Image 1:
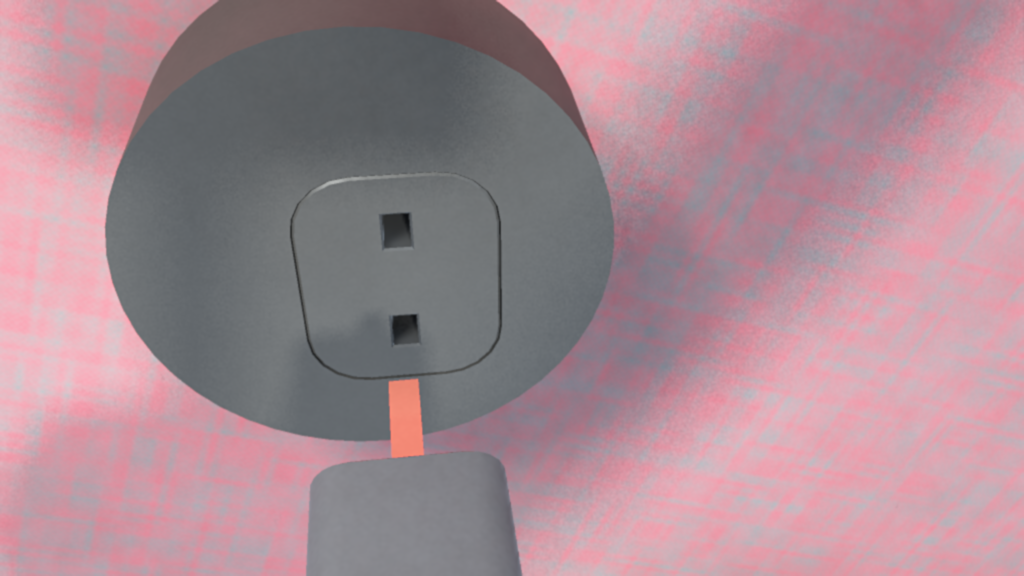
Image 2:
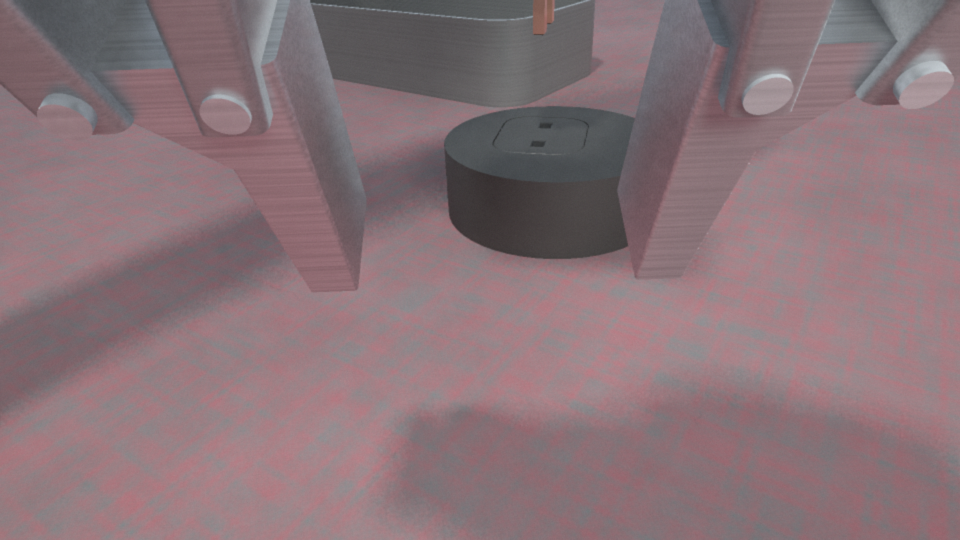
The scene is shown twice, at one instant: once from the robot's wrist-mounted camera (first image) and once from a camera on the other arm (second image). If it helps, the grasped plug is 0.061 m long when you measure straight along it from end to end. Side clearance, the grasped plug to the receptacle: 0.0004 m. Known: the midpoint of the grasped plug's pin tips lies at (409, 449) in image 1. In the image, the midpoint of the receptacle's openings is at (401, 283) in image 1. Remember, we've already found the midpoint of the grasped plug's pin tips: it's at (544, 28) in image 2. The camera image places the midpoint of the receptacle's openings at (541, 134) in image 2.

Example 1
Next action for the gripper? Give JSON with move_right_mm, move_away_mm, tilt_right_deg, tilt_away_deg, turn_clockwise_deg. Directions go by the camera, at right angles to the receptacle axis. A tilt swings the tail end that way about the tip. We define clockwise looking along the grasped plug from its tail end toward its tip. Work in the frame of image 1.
{"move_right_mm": 0.0, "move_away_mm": -0.1, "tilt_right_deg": 0, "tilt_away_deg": 0, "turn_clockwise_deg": 0}
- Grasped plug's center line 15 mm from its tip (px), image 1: (414, 531)
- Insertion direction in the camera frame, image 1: [-0.12, -0.60, 0.79]
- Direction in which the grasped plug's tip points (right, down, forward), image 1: [-0.13, -0.60, 0.79]
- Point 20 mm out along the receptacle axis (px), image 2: (542, 84)
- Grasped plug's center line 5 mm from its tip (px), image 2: (544, 13)
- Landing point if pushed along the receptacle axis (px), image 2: (541, 133)
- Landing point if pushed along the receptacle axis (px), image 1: (401, 283)
